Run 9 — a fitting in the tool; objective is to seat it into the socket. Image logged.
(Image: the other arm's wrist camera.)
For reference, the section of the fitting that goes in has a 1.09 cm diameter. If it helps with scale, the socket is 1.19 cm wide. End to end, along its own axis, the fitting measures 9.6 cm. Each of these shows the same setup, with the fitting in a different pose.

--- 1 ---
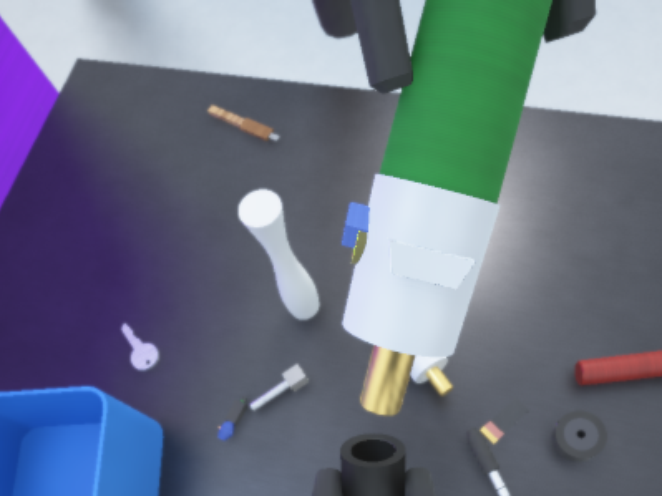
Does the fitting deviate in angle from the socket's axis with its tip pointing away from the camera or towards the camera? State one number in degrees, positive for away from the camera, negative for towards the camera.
-4

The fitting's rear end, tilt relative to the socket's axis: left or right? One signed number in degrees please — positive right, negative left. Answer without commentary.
14

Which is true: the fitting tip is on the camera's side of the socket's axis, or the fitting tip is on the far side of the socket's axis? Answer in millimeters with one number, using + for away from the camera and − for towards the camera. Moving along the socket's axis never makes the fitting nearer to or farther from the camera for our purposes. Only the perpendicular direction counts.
2

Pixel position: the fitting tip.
(379, 406)

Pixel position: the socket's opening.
(372, 449)

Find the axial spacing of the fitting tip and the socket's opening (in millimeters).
12 mm

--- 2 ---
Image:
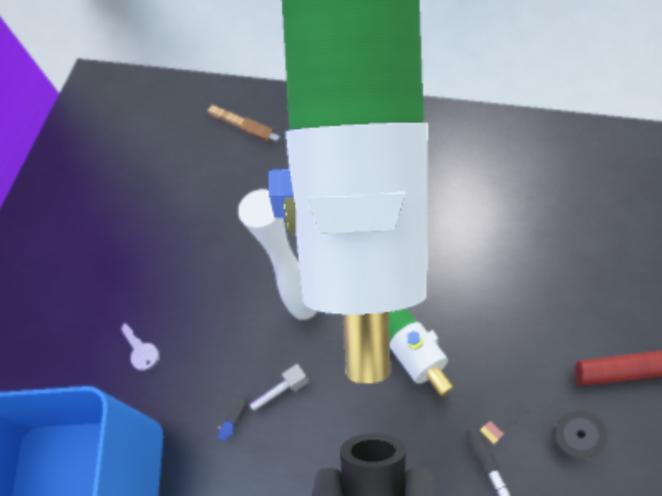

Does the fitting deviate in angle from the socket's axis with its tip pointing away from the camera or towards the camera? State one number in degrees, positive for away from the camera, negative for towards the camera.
0

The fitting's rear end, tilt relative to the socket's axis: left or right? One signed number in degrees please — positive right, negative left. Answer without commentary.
-2

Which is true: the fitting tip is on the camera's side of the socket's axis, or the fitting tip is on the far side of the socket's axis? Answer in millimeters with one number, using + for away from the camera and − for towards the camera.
-1

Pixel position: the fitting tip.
(368, 374)

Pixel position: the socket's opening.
(372, 449)

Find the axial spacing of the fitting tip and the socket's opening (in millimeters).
22 mm

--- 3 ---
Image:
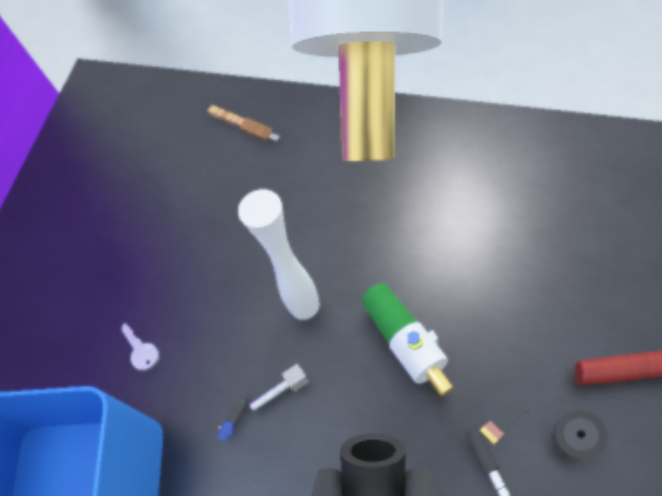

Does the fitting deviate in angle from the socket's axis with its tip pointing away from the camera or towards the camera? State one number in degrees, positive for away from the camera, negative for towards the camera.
0

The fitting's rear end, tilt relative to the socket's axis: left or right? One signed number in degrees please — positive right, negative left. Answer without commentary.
0

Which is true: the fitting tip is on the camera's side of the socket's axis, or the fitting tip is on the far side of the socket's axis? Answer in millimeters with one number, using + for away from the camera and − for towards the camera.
0

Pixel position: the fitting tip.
(368, 159)

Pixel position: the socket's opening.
(372, 449)

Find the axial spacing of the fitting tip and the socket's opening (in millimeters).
70 mm

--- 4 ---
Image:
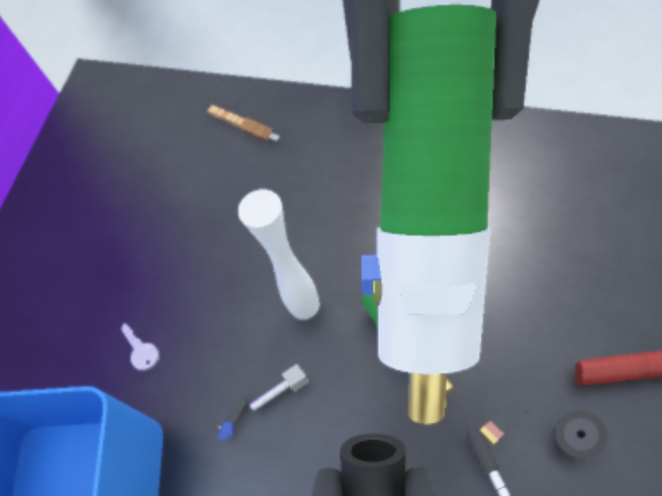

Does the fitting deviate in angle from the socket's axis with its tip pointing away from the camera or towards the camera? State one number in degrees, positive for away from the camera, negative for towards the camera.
0

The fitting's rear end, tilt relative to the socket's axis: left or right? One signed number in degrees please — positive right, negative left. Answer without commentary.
0

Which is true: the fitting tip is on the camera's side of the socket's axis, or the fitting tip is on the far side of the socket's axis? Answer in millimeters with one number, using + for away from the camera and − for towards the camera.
20

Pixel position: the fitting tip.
(426, 415)

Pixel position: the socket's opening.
(372, 449)

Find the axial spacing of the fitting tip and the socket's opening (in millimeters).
0 mm

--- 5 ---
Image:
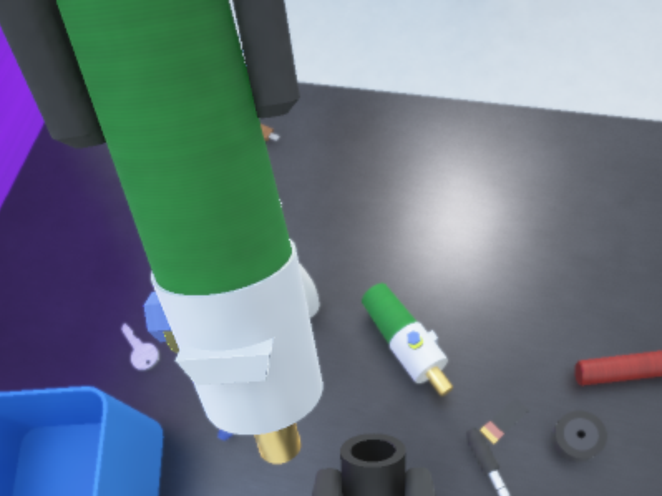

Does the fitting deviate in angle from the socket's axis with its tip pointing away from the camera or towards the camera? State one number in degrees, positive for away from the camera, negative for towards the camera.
15

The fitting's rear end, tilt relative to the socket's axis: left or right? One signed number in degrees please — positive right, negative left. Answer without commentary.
-6

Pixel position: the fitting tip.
(281, 449)

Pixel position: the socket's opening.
(372, 449)

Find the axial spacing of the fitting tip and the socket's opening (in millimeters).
2 mm

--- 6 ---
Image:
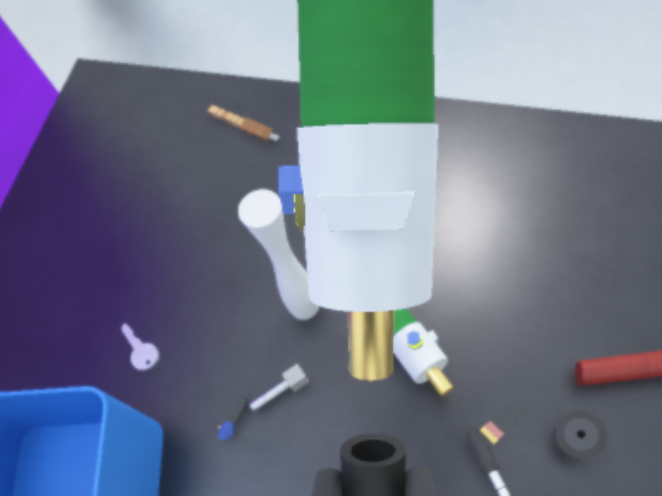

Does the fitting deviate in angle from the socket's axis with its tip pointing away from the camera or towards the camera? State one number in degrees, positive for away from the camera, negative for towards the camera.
0

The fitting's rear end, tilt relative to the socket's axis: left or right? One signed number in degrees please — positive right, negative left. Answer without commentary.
0

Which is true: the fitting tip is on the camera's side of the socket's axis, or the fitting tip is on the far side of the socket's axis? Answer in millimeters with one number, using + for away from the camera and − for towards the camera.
0

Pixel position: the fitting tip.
(371, 372)

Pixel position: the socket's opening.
(372, 449)

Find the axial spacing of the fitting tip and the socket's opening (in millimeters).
22 mm
